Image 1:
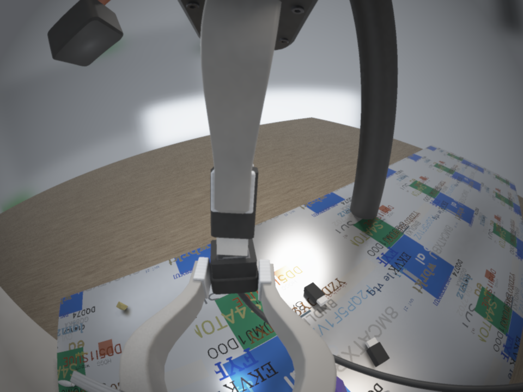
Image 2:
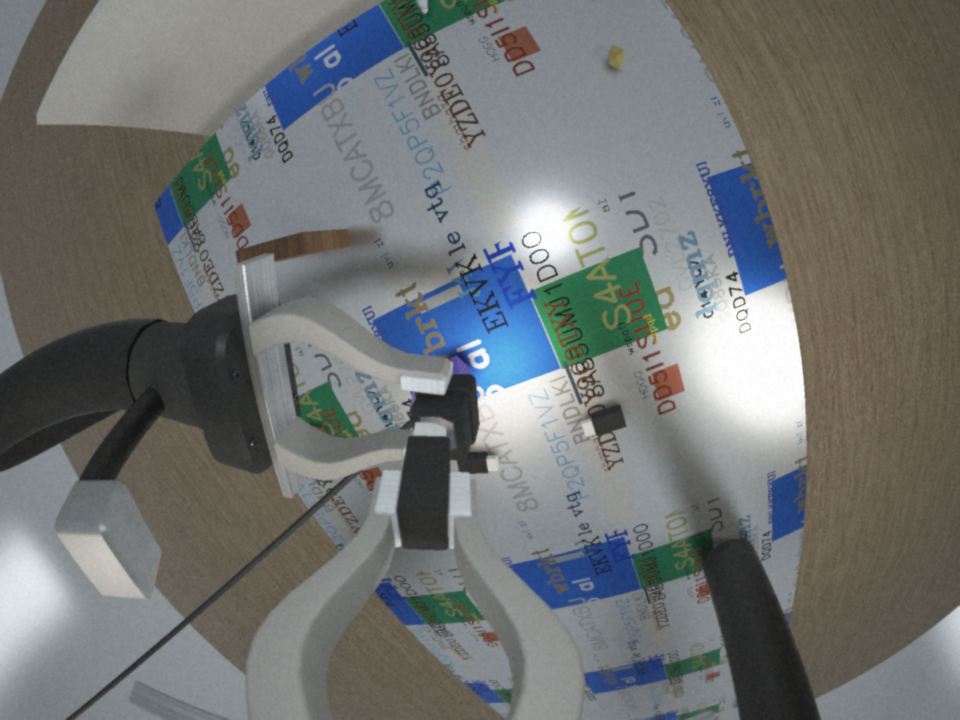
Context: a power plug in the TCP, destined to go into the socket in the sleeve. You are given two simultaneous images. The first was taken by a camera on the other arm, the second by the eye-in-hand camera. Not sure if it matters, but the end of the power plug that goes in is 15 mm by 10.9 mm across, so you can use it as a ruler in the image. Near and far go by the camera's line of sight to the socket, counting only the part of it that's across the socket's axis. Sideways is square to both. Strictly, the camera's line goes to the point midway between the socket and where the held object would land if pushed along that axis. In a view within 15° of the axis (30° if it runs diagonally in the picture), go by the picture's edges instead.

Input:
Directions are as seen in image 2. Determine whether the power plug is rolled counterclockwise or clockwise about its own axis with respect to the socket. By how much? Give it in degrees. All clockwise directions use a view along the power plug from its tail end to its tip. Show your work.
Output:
Across its tip, its midline runs from [416, 438] to [446, 439]
Matched to the socket, that would run from [416, 439] to [446, 437]
So it's rolled about 7° clockwise
=> clockwise, 7 degrees
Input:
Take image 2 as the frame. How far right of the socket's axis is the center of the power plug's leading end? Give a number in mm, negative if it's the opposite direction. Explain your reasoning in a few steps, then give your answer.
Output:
Tip at [431, 438], socket at [438, 435]
Gap along the axis ≈ 2.6 mm
Pushed straight in, it lands at [433, 434]
Its miss has a component of 5.5 px left
Scale that way ≈ 2.71 px/mm
Offset = 5.5 / 2.71 = 2.0 mm
=> -2.0
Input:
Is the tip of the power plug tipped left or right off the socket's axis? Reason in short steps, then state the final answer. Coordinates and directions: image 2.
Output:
Tip at [431, 438]
30 mm back along its center line: [426, 500]
If it were straight, that would be at [407, 495]
The difference has a component of 18.4 px right
At about 3.28 px/mm, that's 18.4 / 3.28 = 5.6 mm
Its tail end leans asin(5.6 / 30) = 11° that way, so its tip points left
=> left
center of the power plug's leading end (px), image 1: [232, 249]
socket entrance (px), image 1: [232, 250]
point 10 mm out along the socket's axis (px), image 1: [232, 235]
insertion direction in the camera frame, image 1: [-0.04, 0.87, 0.49]
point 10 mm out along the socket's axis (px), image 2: [432, 451]
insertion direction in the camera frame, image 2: [0.16, -0.44, 0.88]
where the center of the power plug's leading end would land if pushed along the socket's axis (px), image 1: [232, 253]
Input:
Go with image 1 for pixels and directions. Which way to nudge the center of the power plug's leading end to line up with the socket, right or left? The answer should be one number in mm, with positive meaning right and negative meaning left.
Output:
0.0
